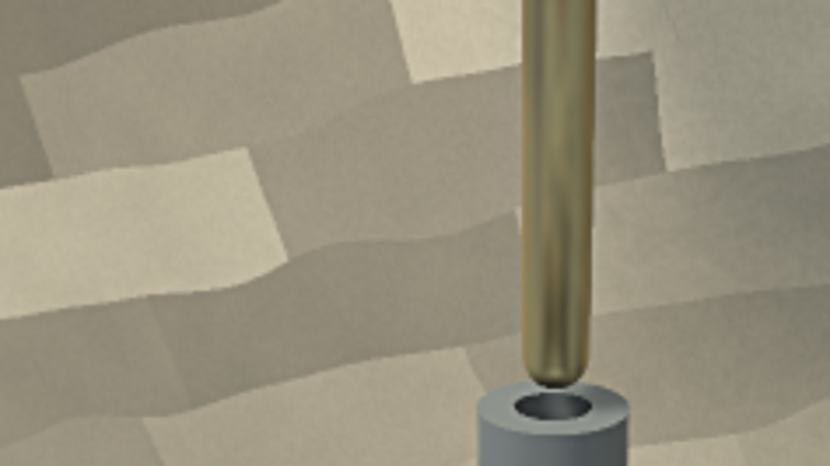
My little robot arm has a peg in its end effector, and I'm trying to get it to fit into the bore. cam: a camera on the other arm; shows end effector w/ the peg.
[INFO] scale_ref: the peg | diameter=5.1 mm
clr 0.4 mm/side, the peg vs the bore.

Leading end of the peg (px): (555, 386)
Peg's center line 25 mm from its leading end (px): (559, 44)
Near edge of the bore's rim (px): (552, 420)
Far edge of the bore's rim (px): (553, 392)
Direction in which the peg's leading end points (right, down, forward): [-0.01, 0.91, 0.41]
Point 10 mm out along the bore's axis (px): (554, 277)
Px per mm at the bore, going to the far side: 4.8
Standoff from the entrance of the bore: 1 mm
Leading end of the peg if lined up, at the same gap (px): (553, 387)
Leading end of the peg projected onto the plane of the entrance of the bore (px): (555, 405)

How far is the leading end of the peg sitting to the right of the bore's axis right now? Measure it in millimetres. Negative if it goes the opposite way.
0

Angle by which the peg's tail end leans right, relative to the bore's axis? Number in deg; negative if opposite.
0
